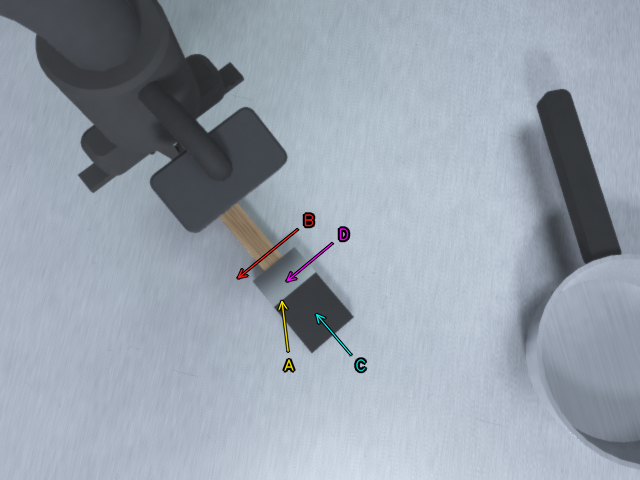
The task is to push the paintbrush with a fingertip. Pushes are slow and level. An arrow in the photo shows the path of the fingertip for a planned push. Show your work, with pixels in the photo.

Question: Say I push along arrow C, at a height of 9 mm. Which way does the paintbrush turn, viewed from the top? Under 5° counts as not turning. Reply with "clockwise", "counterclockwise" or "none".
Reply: Center of mass: [276, 268]
Path: [350, 354] to [316, 314]
The line of the push goes through the center of mass.
That leaves almost no lever to turn it.
Answer: none
